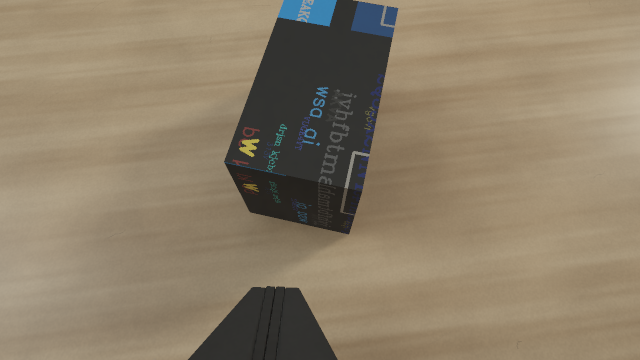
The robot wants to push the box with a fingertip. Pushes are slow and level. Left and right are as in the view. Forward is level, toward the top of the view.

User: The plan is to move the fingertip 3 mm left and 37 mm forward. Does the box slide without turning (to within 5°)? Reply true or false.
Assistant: false

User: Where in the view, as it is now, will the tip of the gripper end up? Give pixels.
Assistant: [271, 171]

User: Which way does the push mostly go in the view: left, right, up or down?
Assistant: up

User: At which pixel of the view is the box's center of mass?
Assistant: [319, 116]

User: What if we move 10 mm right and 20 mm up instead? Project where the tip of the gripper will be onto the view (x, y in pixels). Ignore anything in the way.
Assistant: [315, 298]

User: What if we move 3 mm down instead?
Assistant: [277, 307]

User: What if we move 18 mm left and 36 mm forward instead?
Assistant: [219, 174]

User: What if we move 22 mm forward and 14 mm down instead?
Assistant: [284, 236]

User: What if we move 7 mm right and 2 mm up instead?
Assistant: [302, 305]
